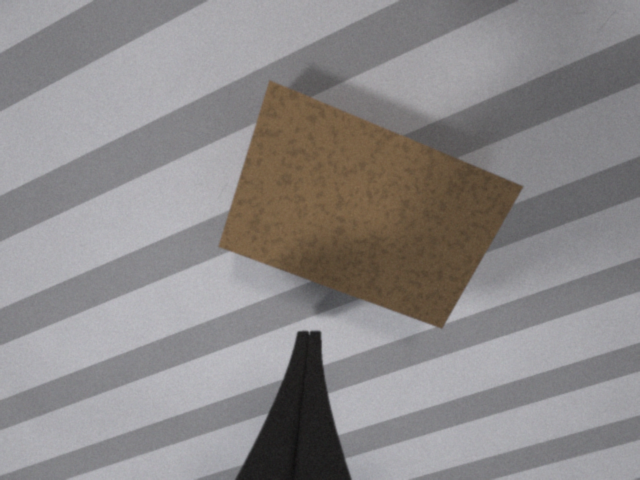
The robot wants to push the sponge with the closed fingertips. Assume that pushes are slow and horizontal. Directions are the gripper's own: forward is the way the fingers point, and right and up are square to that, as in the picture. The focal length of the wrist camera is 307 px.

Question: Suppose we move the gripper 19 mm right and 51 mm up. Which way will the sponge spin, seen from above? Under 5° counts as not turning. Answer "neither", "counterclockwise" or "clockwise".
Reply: neither

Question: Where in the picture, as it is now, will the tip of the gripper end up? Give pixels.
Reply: (353, 222)

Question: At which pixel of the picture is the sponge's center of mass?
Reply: (361, 211)

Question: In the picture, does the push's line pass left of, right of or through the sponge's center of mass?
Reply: Through it
